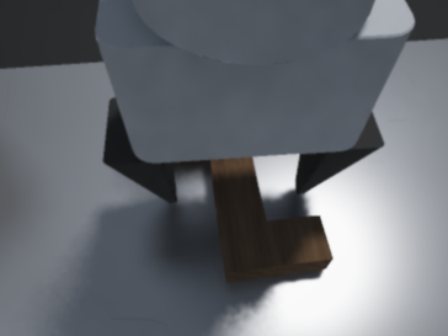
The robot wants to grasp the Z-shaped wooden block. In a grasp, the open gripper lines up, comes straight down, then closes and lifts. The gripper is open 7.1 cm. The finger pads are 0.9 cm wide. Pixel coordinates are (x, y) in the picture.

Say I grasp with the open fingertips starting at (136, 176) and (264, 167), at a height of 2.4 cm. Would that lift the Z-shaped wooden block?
No
